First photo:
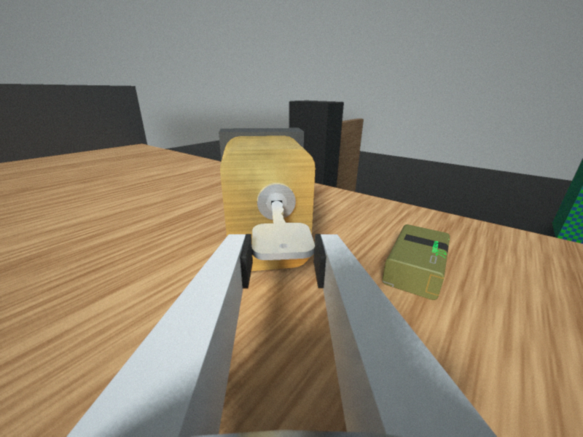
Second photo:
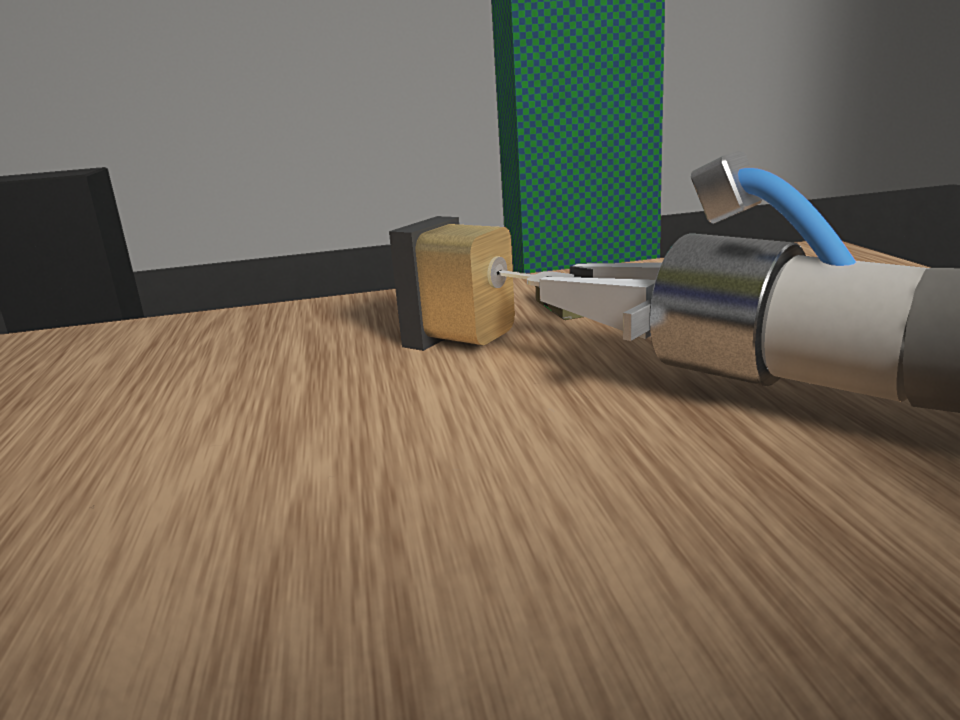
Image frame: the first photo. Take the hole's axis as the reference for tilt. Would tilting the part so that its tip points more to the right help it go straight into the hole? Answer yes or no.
no
